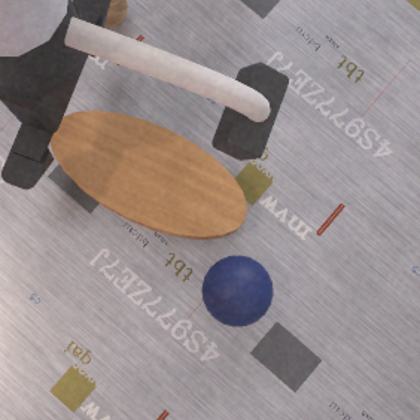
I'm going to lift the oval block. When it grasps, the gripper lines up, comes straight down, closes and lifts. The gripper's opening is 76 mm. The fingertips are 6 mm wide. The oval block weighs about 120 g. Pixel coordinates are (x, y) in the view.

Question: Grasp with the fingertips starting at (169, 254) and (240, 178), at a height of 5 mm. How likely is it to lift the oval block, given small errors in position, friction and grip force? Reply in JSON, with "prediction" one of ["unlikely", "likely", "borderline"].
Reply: {"prediction": "borderline"}
